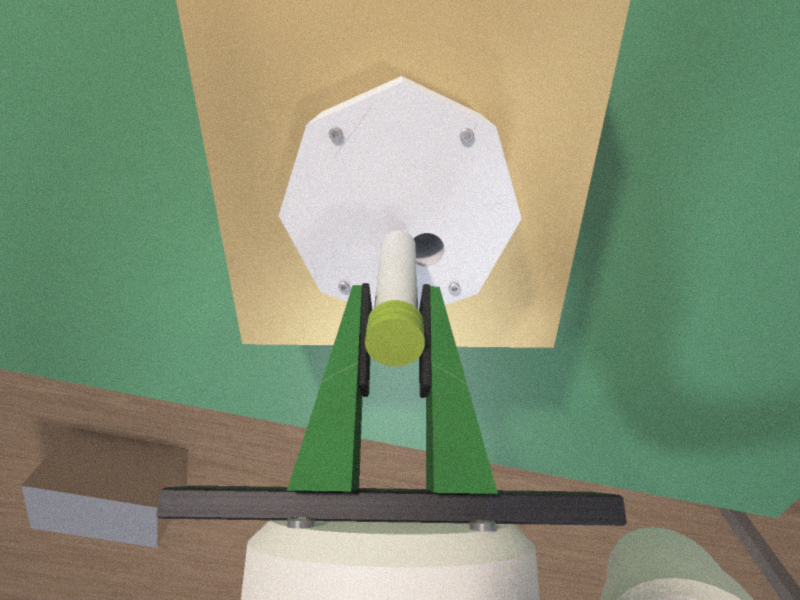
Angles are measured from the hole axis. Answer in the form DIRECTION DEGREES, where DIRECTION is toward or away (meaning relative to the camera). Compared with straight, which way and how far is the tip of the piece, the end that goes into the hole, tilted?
toward 2
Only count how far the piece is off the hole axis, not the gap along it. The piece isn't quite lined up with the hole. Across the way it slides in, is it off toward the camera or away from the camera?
toward
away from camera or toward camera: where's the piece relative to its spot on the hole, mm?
toward camera, 5.6 mm
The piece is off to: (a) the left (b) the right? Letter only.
a
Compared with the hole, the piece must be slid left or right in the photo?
Right
